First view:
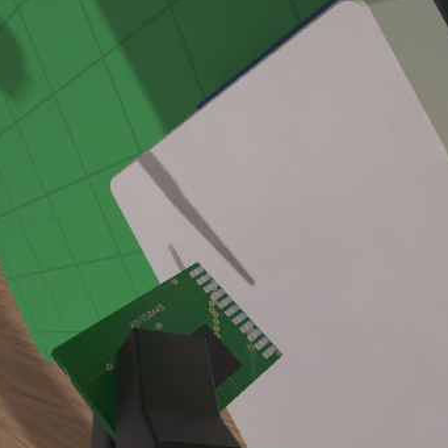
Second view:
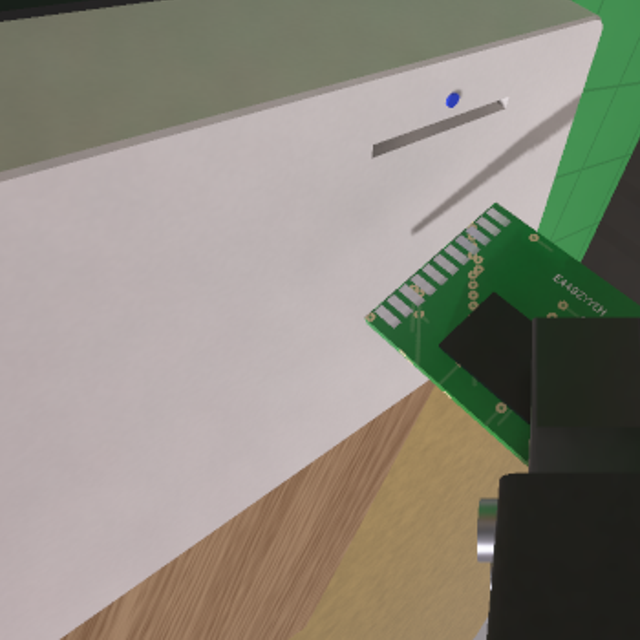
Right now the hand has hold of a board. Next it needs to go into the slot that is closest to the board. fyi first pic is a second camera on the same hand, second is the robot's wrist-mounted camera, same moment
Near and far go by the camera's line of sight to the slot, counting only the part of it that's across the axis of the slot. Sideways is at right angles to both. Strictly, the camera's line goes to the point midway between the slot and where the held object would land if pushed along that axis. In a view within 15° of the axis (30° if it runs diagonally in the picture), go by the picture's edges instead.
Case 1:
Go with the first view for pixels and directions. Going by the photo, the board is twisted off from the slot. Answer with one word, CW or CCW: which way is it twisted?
CCW
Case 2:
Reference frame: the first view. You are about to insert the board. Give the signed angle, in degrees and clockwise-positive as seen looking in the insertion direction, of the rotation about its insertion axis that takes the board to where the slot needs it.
+22°
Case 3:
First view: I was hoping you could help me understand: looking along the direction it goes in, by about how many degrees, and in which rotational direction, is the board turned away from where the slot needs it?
22° counterclockwise
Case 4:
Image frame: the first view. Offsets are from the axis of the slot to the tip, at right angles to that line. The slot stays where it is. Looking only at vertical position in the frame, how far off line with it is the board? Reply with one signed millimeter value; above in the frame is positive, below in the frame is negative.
-7.8 mm
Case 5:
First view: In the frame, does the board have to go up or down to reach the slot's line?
It has to go up in the frame.
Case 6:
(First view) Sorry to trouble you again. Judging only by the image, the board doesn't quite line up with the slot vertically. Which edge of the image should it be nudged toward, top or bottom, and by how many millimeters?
Top, 7.8 mm
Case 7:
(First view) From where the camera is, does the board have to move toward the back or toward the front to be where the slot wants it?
back
